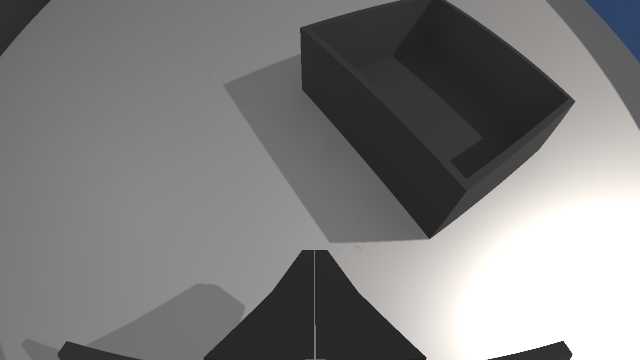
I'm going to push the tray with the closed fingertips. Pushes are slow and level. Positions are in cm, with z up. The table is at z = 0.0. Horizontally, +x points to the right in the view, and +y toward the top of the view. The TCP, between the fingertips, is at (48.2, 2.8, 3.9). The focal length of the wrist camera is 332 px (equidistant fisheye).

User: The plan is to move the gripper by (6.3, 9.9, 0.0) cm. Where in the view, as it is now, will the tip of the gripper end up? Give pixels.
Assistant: (433, 83)

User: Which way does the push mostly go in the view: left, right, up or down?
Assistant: up

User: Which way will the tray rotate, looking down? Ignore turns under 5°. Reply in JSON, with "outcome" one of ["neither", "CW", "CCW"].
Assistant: {"outcome": "neither"}
